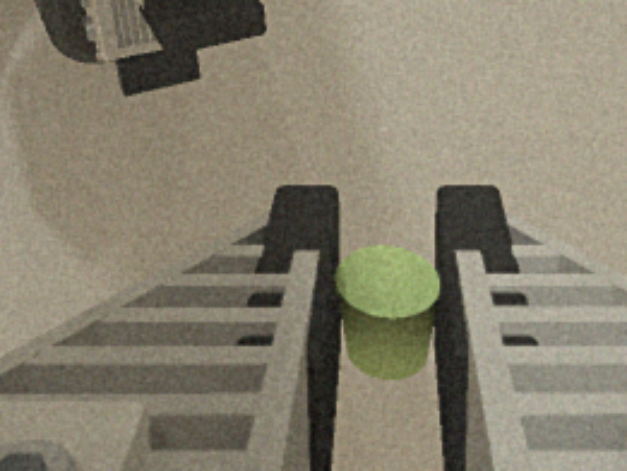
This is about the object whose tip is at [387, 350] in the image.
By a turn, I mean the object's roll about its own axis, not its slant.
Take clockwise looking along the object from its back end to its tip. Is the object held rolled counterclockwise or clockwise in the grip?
clockwise

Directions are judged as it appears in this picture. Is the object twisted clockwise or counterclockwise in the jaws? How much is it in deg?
8 deg clockwise

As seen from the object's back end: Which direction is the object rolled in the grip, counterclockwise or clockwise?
clockwise

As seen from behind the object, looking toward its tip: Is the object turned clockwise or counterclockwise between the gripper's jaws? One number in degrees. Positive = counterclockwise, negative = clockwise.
-8
